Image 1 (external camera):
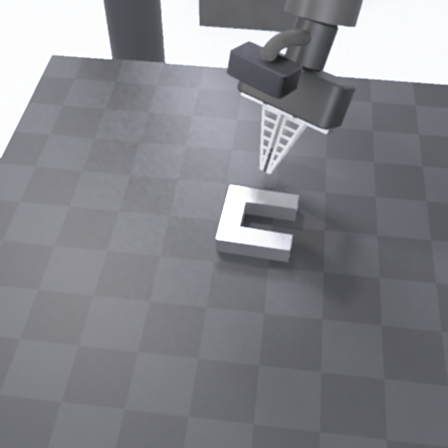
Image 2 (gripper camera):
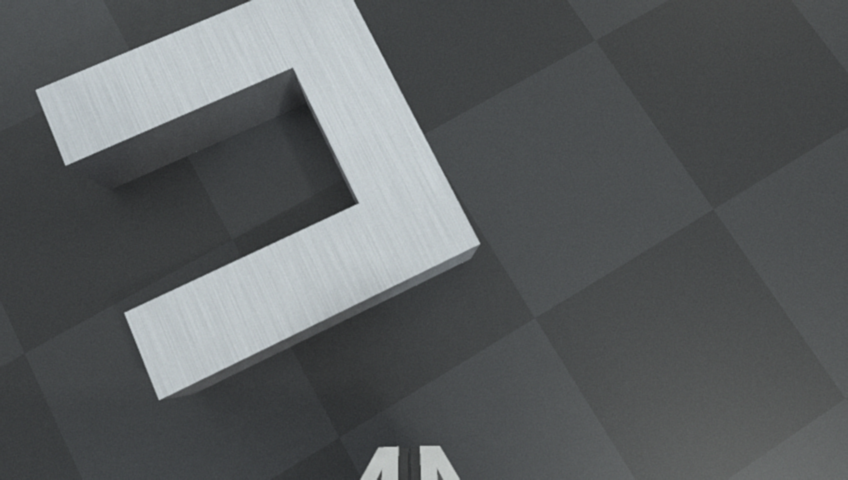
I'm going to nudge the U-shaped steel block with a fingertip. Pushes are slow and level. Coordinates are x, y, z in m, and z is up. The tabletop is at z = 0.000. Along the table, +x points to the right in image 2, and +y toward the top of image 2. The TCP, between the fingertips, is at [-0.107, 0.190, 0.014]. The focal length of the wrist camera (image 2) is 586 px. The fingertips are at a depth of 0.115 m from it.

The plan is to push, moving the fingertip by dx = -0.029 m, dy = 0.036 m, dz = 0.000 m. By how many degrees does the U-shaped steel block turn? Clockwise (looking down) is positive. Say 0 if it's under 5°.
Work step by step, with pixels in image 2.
The push goes from [409, 456] to [271, 273].
In image 2, it goes mostly up.
The center of mass is at [285, 169]. Projected to the push's height, it's at [280, 162].
The push's line passes left of the center of mass.
Pushing up, left of the center of mass, turns it clockwise.
Answer: 12
